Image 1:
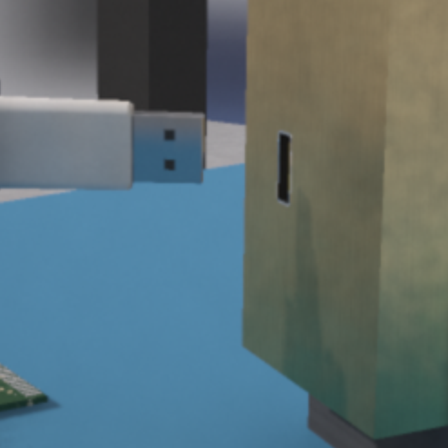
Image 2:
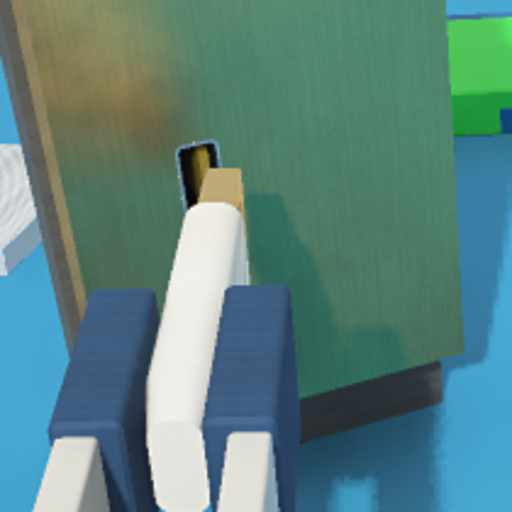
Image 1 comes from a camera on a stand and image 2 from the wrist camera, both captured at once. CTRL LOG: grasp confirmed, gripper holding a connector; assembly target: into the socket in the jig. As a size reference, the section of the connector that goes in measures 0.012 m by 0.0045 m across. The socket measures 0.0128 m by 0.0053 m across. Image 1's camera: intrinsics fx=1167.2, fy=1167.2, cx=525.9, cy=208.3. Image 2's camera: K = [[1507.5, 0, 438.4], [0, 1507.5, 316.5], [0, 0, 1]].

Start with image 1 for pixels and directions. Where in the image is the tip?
(203, 148)

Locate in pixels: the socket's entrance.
(284, 168)

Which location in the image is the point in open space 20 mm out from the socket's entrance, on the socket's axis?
(178, 172)

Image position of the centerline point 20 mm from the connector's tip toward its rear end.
(83, 144)

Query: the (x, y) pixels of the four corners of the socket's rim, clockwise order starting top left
(279, 132), (291, 136), (289, 204), (277, 199)

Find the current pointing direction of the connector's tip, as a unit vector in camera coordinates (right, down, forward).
[0.96, 0.02, 0.26]

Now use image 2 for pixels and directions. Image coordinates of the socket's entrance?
(202, 186)

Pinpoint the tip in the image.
(227, 209)

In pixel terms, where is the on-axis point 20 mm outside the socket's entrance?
(243, 252)

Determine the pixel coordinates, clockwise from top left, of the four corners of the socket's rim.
(177, 149), (214, 141), (227, 222), (190, 231)

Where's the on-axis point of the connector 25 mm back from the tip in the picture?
(208, 313)

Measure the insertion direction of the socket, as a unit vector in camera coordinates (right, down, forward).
[-0.38, -0.49, 0.78]

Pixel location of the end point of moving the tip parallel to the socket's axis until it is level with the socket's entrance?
(196, 160)

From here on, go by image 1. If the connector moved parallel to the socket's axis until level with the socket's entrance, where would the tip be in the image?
(284, 146)

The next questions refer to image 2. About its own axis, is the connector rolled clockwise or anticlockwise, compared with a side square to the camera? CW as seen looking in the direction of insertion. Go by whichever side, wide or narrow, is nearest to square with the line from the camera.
Anticlockwise

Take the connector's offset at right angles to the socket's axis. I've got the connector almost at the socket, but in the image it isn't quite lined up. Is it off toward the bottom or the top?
top

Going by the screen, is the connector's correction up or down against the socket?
The correction is down on the screen.

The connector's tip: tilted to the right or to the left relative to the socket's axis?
Right

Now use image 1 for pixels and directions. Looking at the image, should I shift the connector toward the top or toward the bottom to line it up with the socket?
Shift it toward the bottom of the image.

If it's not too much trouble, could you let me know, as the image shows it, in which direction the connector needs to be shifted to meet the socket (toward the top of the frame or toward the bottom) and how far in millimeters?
Toward the bottom of the frame, 4 mm

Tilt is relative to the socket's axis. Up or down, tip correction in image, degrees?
Up 4°

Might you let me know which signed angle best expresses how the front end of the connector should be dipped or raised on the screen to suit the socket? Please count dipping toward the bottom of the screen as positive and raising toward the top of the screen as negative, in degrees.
-4°
